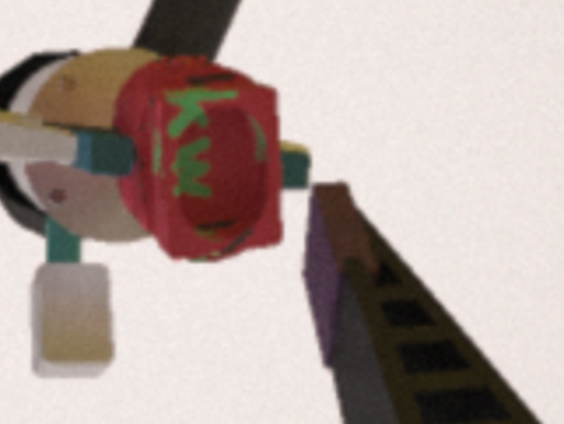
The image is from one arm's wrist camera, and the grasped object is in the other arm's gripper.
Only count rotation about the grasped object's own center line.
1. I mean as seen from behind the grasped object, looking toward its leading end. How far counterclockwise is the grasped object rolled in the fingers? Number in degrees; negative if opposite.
-11

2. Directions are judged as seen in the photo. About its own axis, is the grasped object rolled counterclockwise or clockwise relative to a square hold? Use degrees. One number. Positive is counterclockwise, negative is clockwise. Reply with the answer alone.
11

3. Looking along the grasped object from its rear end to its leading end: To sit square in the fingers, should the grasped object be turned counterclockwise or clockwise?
Counterclockwise
